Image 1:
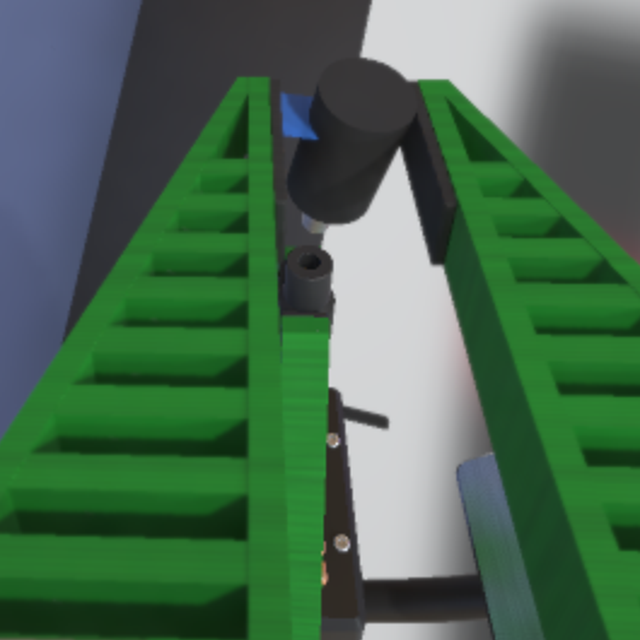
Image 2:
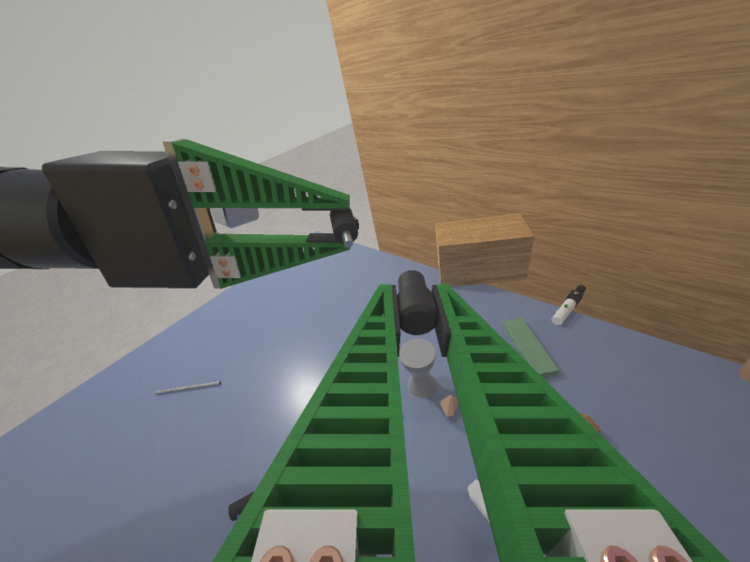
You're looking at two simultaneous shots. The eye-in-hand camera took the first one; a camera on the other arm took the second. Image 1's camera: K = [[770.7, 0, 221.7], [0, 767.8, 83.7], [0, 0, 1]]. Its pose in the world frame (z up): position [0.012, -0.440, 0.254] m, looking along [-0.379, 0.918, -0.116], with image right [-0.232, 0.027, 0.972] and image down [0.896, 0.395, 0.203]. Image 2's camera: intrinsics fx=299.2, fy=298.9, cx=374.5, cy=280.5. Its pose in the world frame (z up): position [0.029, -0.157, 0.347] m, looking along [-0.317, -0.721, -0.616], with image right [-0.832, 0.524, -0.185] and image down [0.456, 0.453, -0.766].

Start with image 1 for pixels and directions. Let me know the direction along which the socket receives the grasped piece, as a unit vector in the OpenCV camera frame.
[0.01, 0.82, 0.57]
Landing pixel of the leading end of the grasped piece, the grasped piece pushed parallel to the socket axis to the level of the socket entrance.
x=302, y=371
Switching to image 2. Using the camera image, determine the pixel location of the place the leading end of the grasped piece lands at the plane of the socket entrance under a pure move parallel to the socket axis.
x=340, y=287
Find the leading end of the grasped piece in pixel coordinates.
x=348, y=244
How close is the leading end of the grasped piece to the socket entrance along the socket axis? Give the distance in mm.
45.1 mm
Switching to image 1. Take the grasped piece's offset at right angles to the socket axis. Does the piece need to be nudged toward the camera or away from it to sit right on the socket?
Away from it
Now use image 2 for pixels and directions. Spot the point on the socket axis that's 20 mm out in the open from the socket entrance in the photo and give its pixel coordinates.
x=407, y=259
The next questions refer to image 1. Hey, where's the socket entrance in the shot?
x=309, y=261
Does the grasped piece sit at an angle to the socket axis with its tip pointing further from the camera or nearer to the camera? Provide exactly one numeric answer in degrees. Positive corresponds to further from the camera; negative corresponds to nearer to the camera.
11
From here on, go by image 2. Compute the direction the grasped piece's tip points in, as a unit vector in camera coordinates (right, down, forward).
[0.21, 0.64, -0.74]
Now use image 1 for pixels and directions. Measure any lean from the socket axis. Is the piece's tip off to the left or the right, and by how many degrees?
The left, 10°
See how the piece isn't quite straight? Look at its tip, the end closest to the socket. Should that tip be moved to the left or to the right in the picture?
Right
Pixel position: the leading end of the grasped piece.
x=315, y=222
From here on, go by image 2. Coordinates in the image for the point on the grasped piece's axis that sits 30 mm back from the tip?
x=342, y=218
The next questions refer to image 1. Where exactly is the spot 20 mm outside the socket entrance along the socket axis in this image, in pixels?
x=314, y=203
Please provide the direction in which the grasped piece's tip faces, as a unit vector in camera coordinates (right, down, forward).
[-0.13, 0.67, 0.73]
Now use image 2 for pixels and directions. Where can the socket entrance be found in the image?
x=411, y=281
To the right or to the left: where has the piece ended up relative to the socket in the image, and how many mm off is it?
To the left, 31.6 mm
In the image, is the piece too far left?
Yes
